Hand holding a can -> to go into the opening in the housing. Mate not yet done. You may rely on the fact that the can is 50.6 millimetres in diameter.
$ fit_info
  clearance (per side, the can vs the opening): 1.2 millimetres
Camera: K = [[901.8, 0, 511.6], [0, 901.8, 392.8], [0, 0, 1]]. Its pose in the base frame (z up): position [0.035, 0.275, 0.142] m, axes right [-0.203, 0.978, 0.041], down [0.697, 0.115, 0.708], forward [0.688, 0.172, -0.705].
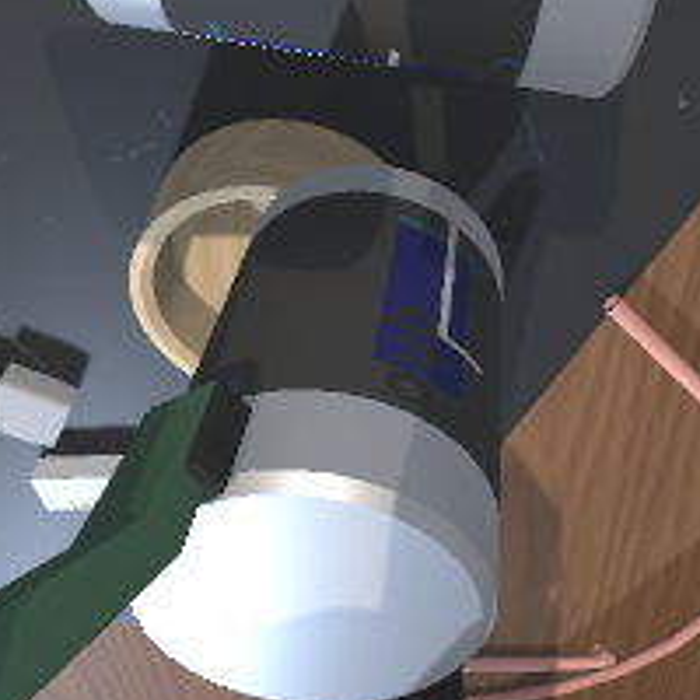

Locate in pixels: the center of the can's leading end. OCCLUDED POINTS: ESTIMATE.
(378, 274)
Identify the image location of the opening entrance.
(278, 308)
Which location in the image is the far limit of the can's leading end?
(360, 360)
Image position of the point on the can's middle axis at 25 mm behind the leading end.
(362, 349)
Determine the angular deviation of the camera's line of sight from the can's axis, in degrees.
34
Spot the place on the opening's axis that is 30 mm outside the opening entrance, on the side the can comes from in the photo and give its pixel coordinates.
(256, 407)
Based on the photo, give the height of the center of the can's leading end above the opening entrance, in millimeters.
6
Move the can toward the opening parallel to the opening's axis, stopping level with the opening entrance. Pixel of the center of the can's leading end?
(380, 257)
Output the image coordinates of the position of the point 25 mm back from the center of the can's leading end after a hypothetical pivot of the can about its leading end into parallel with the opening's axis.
(369, 357)
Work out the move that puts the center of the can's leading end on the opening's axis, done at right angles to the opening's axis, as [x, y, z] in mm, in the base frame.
[17.4, -20.3, 0.0]
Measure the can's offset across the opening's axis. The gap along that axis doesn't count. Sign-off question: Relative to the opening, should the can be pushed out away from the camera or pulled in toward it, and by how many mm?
Out away from the camera, 19 mm
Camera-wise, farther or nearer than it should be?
Nearer
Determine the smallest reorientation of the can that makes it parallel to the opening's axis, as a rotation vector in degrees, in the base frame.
[-3, 4, 0]
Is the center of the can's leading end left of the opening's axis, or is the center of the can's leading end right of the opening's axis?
right
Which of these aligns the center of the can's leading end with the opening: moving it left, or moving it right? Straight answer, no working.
left
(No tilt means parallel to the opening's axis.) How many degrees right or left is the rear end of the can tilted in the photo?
3° left.
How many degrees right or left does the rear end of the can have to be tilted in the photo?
3° right.
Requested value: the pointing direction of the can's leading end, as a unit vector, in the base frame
[0.07, 0.06, -1.00]
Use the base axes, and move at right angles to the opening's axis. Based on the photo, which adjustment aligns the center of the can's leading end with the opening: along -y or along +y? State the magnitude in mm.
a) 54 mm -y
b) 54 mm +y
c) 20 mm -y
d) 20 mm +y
c
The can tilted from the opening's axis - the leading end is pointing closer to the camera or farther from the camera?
farther
